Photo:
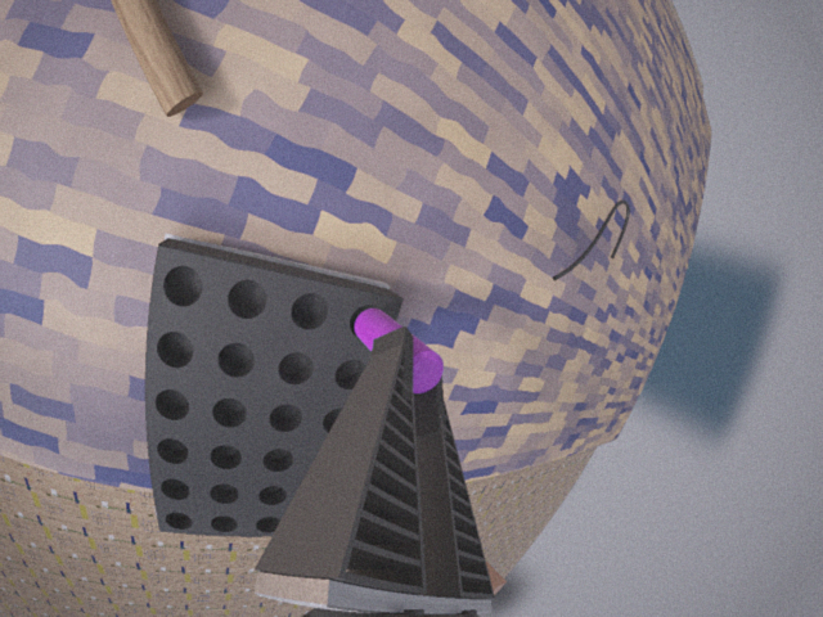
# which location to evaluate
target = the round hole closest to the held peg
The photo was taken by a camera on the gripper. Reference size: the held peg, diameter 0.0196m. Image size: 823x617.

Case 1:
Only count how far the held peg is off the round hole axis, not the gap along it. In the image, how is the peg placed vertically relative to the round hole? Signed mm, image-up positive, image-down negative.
+5 mm

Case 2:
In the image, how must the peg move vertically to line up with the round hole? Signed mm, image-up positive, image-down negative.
-5 mm

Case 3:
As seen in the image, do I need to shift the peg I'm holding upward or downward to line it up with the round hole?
downward

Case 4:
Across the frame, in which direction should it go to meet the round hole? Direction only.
right

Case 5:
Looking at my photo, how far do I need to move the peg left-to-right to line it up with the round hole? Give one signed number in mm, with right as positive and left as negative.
+3 mm
